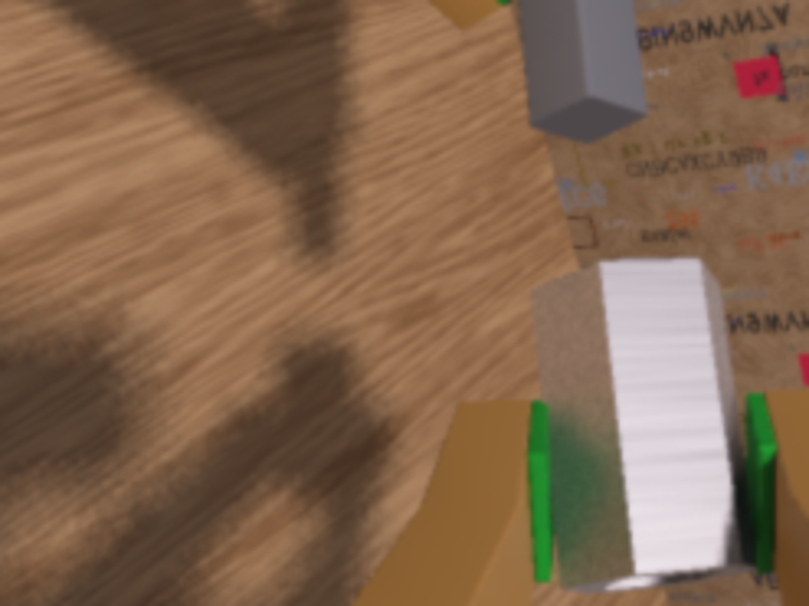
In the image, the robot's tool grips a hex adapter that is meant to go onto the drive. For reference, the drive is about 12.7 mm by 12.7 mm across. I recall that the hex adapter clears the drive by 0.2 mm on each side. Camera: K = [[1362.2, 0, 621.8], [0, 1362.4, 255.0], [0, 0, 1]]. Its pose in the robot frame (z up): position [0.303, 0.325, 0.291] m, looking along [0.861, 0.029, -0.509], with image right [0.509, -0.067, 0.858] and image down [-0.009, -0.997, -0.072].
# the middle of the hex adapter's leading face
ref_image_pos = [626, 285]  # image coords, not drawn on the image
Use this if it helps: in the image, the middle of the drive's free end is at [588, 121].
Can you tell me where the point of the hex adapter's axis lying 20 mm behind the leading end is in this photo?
[644, 432]
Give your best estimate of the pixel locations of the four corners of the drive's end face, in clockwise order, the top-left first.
[526, 126], [590, 95], [650, 115], [587, 144]
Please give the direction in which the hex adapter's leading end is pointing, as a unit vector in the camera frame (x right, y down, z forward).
[-0.12, -0.94, 0.31]
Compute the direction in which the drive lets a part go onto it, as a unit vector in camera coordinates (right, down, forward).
[-0.11, -0.95, 0.30]
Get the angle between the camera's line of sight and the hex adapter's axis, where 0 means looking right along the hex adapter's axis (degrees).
73
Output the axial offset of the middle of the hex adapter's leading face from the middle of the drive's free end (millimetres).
27.3
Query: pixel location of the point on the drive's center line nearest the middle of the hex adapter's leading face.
[609, 301]
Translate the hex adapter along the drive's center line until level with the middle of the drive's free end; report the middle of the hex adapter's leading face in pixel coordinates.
[604, 99]
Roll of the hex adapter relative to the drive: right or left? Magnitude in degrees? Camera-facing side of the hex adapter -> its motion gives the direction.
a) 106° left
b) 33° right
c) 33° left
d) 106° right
c
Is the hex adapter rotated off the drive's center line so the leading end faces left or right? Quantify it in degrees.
0°
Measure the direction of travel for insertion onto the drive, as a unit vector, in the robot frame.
[0.21, 0.96, -0.18]
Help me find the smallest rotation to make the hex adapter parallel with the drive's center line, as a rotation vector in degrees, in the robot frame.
[0, 0, 0]
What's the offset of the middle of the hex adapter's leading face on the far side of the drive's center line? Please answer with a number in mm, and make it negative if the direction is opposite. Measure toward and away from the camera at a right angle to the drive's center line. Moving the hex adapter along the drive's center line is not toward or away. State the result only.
-6.9
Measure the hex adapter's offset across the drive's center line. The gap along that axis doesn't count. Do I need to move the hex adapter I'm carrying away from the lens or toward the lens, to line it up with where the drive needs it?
I need to move it away from the lens.
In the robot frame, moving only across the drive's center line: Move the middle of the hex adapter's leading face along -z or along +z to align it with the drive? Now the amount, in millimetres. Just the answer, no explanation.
5.6 mm -z
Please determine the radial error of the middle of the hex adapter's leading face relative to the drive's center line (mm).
7.4
